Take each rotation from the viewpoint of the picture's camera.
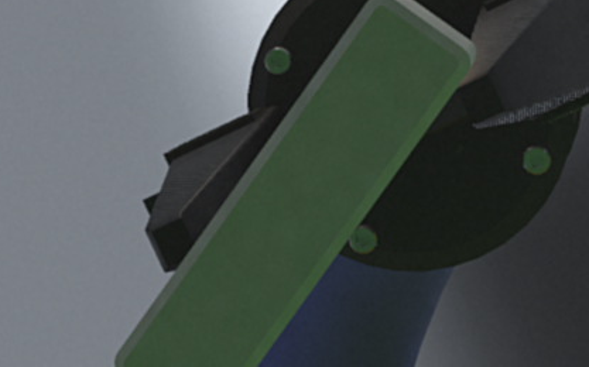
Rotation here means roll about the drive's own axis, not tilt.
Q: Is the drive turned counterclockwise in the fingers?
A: Yes

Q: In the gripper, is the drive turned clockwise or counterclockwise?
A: Counterclockwise
